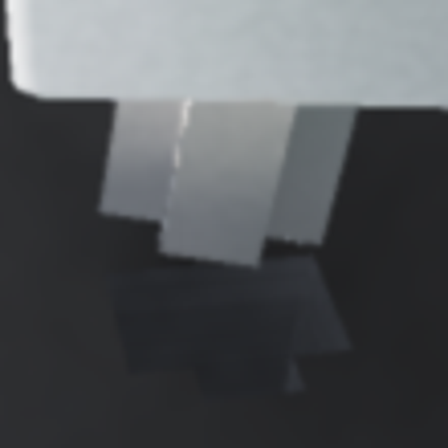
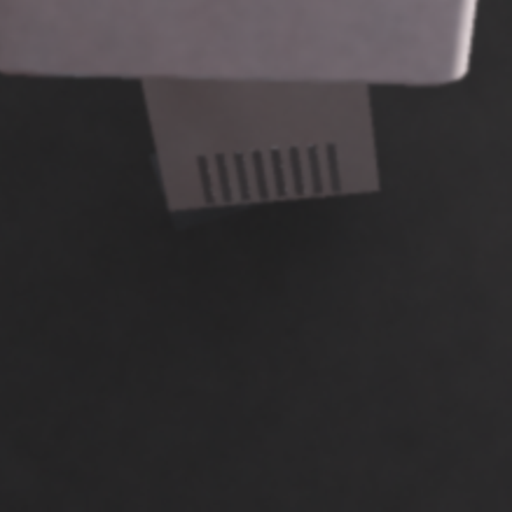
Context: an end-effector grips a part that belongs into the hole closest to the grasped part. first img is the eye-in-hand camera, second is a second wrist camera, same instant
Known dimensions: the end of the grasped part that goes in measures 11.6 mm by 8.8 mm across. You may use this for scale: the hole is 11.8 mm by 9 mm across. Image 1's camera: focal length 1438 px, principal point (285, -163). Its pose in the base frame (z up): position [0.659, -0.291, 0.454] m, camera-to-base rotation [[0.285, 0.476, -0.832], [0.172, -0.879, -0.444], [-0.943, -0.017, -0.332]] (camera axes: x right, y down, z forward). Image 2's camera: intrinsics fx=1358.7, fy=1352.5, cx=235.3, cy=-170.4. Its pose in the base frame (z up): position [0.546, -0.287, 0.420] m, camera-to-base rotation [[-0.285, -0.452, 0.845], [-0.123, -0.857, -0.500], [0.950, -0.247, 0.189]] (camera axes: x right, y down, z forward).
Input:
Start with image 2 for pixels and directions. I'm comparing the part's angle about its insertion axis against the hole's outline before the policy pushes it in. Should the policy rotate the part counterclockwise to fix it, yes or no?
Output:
Yes.

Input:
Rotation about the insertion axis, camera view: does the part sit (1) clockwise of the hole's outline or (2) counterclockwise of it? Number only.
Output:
1

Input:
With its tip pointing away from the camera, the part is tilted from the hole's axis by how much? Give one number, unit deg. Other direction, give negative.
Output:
-2

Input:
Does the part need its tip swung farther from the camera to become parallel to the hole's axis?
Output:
yes
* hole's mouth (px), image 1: (226, 311)

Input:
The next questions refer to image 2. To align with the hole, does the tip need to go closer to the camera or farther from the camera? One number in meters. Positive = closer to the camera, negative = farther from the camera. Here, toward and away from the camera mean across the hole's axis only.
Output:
-0.0046

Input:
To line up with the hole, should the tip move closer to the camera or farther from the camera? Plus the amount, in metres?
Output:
0.0046 m farther
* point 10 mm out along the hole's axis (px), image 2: (234, 37)
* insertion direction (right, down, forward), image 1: [-0.17, 0.88, 0.44]

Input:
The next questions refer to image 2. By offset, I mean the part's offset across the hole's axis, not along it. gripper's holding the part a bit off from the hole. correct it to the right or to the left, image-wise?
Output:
to the left

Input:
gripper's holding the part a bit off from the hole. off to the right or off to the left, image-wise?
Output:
to the right
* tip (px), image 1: (213, 187)
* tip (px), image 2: (273, 162)
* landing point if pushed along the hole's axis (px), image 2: (281, 215)
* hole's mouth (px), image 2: (254, 163)
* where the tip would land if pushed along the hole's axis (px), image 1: (201, 247)
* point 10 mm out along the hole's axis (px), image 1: (257, 162)

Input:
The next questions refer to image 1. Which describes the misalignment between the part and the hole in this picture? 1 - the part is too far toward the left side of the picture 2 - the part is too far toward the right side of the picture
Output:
1

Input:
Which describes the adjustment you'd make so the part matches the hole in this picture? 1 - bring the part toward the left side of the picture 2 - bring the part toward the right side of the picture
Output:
2
